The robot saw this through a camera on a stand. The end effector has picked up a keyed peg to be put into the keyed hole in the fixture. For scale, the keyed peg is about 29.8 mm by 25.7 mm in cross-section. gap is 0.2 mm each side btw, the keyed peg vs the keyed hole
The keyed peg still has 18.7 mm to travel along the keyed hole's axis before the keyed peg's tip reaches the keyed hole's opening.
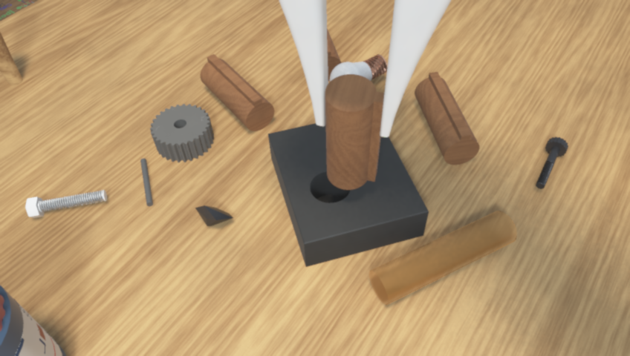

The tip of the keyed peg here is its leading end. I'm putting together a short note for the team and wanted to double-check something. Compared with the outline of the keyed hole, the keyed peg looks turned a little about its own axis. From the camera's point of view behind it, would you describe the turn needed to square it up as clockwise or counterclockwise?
Counterclockwise
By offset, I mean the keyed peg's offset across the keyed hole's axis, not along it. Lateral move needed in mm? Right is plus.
-11.0 mm
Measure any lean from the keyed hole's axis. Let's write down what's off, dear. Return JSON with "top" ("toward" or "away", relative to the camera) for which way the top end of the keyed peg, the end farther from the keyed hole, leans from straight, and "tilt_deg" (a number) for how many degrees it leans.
{"top": "toward", "tilt_deg": 6}
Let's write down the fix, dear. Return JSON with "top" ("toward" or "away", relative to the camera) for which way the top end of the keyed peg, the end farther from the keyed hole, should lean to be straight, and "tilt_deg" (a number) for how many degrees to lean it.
{"top": "away", "tilt_deg": 6}
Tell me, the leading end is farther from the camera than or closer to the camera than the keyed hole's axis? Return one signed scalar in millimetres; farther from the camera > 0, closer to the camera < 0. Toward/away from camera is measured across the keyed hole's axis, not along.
-3.6
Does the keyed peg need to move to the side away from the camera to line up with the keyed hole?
Yes
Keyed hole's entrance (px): [330, 186]
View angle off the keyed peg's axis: 35°
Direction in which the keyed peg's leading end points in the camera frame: [0.03, 0.57, 0.82]
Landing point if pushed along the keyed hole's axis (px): [347, 191]
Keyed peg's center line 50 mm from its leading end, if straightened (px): [349, 111]
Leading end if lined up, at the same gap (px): [329, 167]
